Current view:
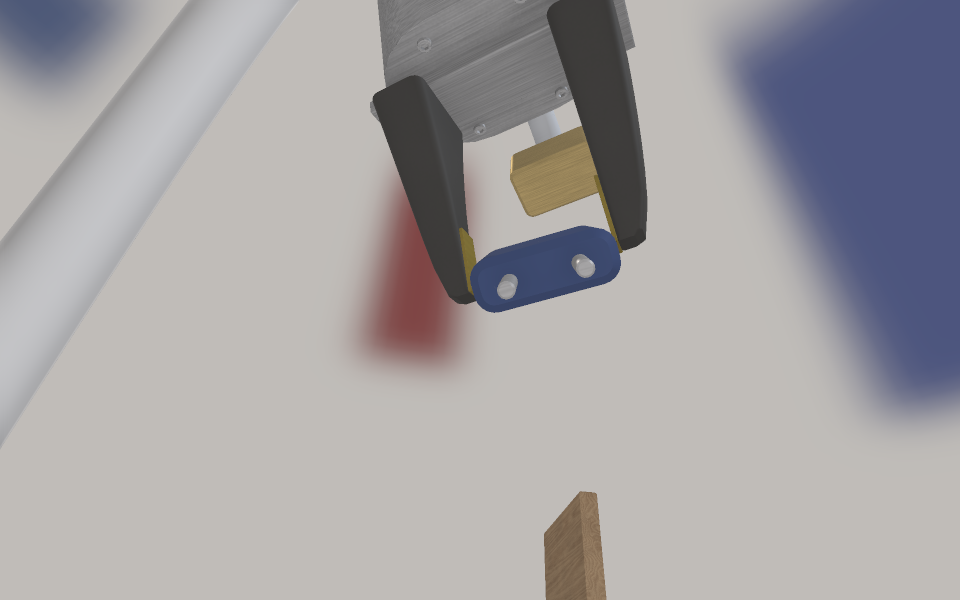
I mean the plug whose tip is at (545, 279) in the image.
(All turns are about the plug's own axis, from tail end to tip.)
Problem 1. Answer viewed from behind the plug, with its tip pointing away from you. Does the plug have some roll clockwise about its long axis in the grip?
no

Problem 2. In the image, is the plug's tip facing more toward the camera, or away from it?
toward
